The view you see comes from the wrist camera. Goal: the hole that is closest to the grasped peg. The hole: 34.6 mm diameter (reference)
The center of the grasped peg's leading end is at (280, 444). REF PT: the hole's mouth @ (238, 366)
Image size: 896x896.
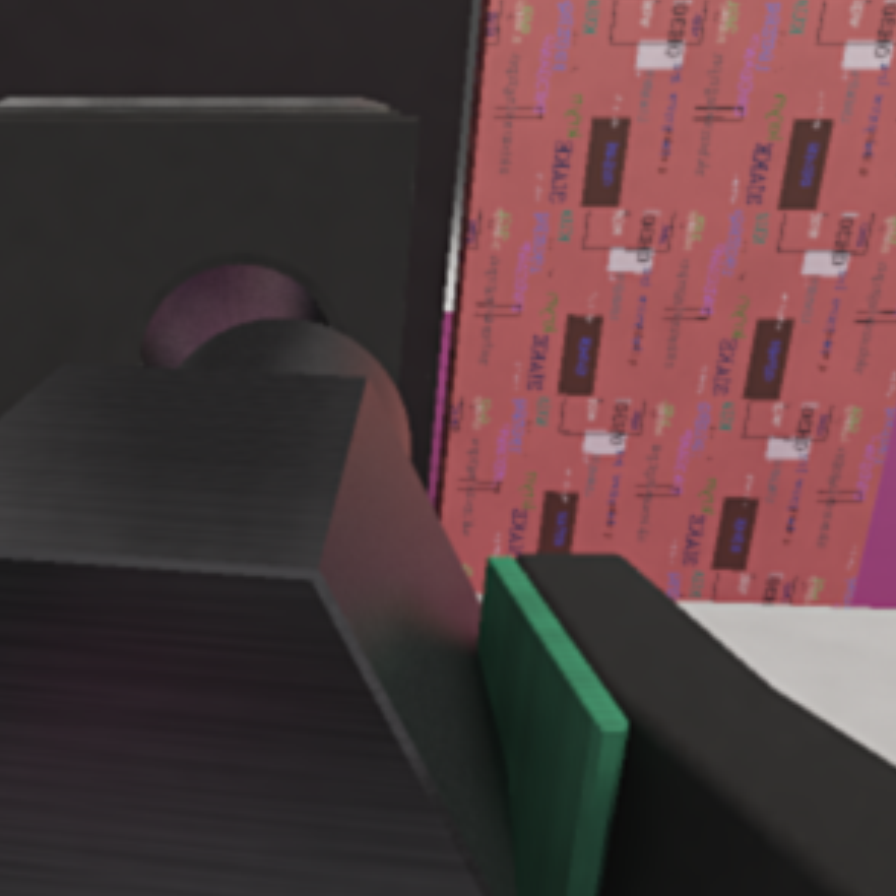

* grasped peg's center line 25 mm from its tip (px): (254, 506)
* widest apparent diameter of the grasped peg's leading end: 223 px
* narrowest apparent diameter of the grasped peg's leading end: 216 px
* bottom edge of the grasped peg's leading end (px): (276, 549)
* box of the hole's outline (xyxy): [140, 266, 336, 461]
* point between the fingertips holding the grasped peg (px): (146, 695)
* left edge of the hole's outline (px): (139, 366)
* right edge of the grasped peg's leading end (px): (393, 450)
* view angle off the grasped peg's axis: 17°
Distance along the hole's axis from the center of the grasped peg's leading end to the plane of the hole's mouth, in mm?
Hard to tell from nearly end-on: roughly 62 to 87 mm. A side view would settle it.
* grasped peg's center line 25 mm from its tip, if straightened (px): (301, 506)
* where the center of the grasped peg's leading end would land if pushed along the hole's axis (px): (243, 329)
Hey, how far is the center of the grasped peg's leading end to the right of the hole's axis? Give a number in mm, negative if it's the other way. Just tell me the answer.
0.7
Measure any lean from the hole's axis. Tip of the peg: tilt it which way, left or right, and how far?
12° to the left
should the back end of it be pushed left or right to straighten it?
right
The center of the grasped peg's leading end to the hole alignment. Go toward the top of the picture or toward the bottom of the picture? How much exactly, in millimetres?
6.4 mm down
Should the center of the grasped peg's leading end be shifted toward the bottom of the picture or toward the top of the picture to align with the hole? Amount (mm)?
6.4 mm down
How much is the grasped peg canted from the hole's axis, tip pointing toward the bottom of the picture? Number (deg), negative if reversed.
0
